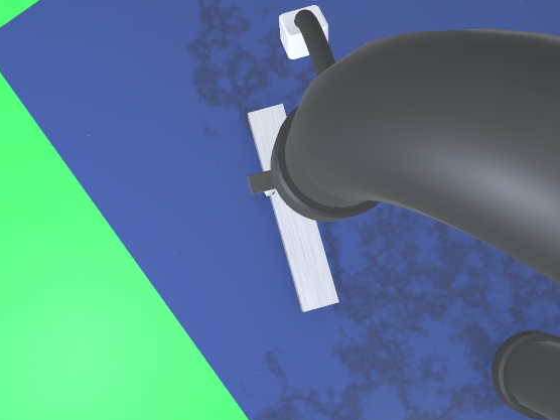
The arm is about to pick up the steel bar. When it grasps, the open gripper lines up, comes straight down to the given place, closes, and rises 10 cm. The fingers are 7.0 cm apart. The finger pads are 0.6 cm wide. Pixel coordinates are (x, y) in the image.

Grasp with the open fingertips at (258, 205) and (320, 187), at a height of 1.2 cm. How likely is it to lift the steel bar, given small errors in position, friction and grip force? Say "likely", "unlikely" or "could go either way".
could go either way
